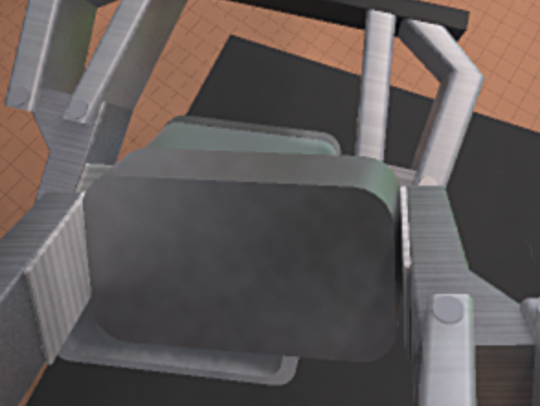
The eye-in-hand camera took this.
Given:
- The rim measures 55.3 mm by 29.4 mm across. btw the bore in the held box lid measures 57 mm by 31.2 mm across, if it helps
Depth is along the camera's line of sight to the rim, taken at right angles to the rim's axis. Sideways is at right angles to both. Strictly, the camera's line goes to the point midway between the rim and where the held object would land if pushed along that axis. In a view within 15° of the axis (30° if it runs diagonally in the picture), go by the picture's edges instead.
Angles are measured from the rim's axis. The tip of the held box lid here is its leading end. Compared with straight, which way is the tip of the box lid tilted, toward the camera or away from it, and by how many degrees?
Toward the camera, 4.9°

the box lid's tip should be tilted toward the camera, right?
no

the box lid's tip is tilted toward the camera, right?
yes

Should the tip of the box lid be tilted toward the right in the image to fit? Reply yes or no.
no

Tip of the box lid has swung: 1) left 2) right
2

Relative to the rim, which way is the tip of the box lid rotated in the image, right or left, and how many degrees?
Right, 5.9 degrees

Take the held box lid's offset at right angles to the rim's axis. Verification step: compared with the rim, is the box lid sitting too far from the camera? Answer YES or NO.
NO

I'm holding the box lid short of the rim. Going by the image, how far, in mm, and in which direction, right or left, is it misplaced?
8.3 mm, right

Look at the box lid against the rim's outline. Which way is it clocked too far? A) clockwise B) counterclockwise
B
